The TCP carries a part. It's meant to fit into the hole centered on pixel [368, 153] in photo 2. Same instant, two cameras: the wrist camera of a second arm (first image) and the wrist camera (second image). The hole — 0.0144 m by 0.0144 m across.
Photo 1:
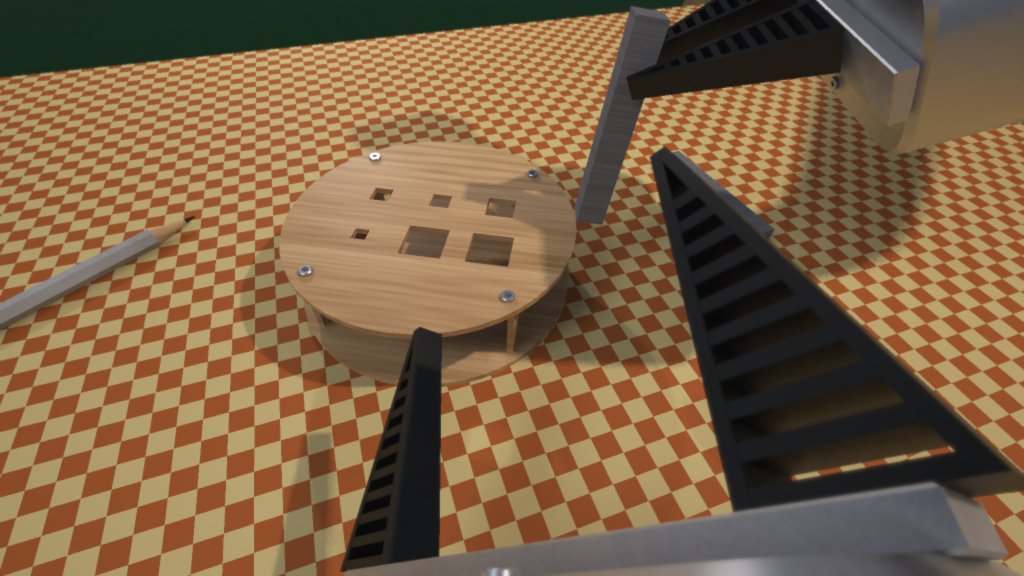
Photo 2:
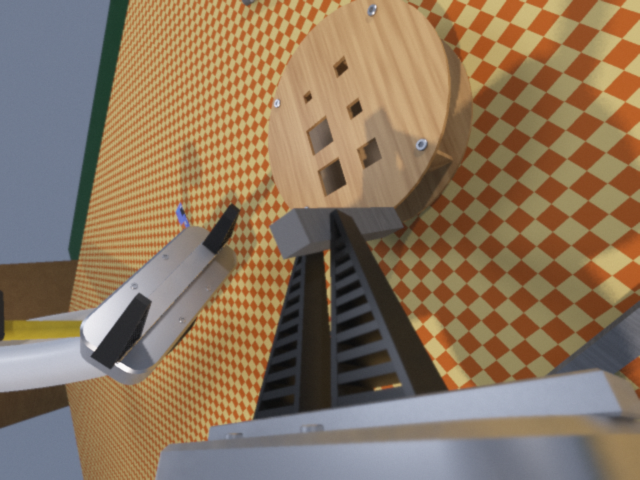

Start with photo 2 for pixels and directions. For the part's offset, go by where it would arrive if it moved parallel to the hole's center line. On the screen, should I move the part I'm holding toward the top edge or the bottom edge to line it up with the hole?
top
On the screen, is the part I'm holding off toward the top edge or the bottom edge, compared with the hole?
bottom
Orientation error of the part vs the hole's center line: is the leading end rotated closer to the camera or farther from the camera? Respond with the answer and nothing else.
farther
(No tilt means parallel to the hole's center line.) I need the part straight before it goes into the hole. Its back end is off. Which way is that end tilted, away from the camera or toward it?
Toward the camera.
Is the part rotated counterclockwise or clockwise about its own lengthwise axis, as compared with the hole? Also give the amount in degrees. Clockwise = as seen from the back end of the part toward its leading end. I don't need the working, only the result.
counterclockwise, 7°
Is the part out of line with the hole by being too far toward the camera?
Yes
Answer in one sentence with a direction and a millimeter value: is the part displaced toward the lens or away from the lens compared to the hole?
It is displaced 24.9 mm toward the lens.
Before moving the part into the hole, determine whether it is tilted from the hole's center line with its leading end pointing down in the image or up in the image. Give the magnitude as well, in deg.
up, 1°
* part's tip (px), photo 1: (588, 215)
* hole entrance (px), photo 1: (500, 207)
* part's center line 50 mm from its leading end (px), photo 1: (617, 119)
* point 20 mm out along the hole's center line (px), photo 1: (501, 174)
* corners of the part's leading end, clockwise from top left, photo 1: (574, 207), (599, 210), (602, 224), (576, 221)
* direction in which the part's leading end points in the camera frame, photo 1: [-0.15, 0.73, 0.66]
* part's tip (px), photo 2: (389, 222)
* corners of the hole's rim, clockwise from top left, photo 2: (356, 149), (375, 136), (382, 158), (363, 169)
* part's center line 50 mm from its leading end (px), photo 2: (347, 227)
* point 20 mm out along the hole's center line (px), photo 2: (349, 147)
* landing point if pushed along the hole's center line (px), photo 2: (390, 222)
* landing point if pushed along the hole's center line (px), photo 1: (587, 218)
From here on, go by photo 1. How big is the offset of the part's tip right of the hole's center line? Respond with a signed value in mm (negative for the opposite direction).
44.6
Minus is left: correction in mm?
-44.6 mm
